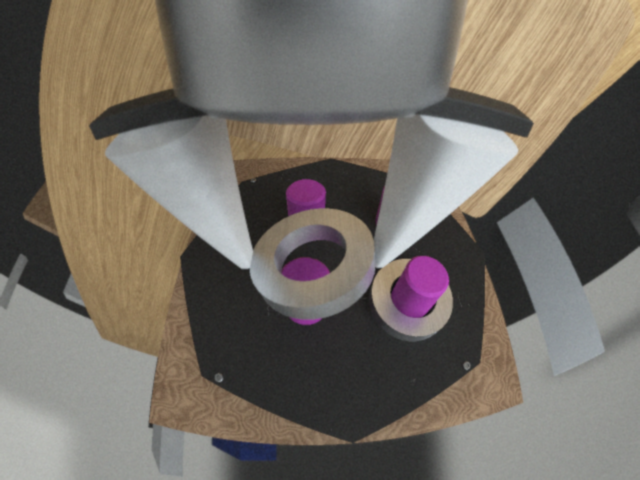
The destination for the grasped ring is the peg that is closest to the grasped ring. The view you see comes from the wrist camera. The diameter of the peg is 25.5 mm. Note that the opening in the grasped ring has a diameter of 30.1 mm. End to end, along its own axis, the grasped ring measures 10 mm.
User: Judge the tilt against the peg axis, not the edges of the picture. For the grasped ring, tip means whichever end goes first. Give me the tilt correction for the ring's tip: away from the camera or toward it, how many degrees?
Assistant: Away from the camera, 6°
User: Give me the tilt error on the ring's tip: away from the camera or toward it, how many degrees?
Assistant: Toward the camera, 6°
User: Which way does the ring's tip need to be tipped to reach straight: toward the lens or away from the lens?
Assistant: Away from the lens, by 6°.
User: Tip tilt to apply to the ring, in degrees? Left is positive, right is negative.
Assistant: +13°
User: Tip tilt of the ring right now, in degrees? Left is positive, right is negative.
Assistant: -13°
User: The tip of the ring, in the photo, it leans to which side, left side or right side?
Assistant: right
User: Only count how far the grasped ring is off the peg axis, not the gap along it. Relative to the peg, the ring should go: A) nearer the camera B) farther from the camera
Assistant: B
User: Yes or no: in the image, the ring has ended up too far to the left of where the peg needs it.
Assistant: No
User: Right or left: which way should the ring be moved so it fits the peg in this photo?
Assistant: left
